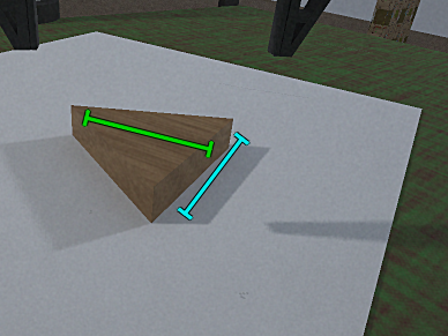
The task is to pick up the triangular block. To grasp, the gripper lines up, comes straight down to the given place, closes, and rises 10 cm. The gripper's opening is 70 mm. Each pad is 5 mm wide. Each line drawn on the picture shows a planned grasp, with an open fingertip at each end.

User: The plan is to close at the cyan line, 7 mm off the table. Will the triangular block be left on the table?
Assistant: Yes.
